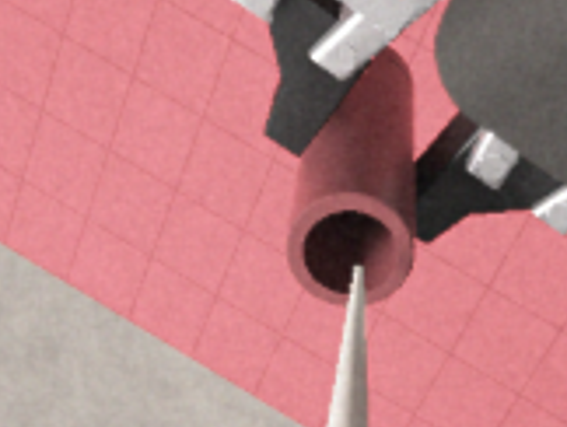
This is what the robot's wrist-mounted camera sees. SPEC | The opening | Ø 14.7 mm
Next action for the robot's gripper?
It's lined up and straight, so push it straight in.
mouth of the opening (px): [349, 253]
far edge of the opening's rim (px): [347, 294]
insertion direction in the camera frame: [0.05, -0.68, 0.73]
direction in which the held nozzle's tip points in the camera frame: [0.05, -0.68, 0.73]
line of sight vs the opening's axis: 30°
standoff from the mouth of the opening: 5.6 mm
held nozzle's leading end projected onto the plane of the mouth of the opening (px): [360, 250]
